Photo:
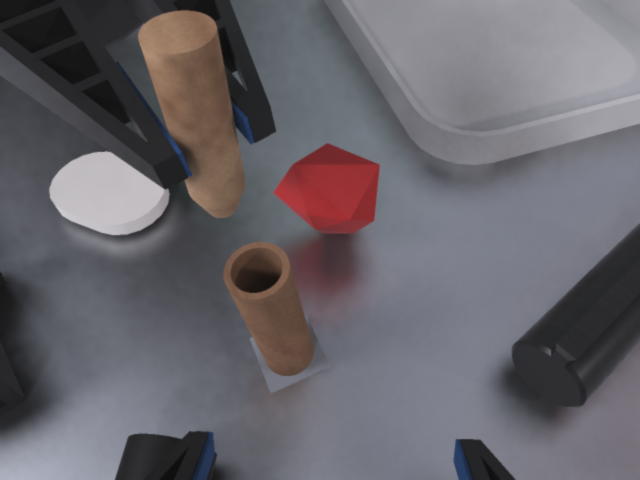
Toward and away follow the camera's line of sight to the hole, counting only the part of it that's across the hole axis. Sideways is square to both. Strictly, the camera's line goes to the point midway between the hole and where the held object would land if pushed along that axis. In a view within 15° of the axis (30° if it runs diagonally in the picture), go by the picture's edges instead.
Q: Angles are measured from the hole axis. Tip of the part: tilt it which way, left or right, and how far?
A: 5.5° to the right

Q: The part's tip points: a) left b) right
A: a

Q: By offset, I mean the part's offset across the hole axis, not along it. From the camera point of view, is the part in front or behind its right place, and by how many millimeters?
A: Behind, 8.6 mm

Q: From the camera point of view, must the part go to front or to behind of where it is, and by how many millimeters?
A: To front, 8.6 mm

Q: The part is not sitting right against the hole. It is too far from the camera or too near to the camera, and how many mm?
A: Too far from the camera, by 8.6 mm.

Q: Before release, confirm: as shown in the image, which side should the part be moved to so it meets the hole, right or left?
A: Right

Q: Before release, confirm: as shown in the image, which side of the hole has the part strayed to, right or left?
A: Left
